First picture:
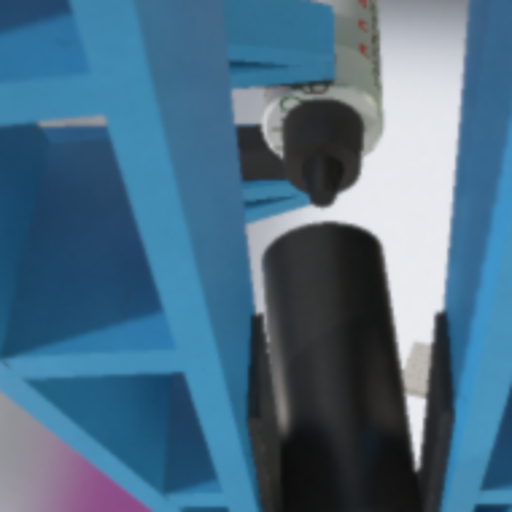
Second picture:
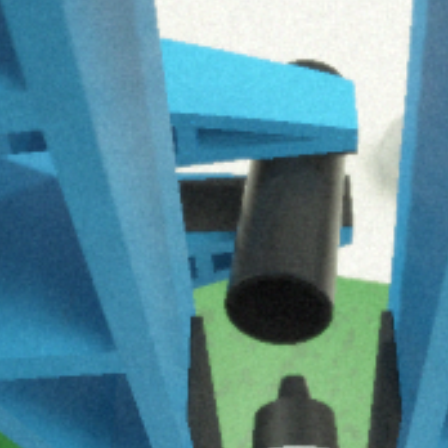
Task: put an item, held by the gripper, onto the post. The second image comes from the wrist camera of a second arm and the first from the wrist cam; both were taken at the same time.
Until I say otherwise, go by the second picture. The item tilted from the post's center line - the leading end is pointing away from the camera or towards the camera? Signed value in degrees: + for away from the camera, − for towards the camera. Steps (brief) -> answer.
Leading end at (278, 310)
30 mm back along its center line: (295, 182)
If it were straight, that would be at (276, 169)
The difference has a component of 12.1 px away from the camera
At about 4.14 px/mm, that's 12.1 / 4.14 = 2.9 mm
Its tail end leans asin(2.9 / 30) = 6° that way, so its leading end points towards the camera
Answer: -6
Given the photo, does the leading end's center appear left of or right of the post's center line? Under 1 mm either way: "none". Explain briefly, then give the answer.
Leading end at (278, 310), post at (293, 381)
Gap along the axis ≈ 12.7 mm
Pushed straight on, it lands at (279, 382)
Its miss has a component of 13.8 px left
Scale that way ≈ 7.08 px/mm
Offset = 13.8 / 7.08 = 1.9 mm
Answer: Left
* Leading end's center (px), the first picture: (322, 256)
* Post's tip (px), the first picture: (322, 199)
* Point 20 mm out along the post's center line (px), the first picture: (321, 308)
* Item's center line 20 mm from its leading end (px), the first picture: (338, 387)
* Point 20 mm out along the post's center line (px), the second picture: (290, 272)
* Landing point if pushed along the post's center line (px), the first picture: (323, 189)
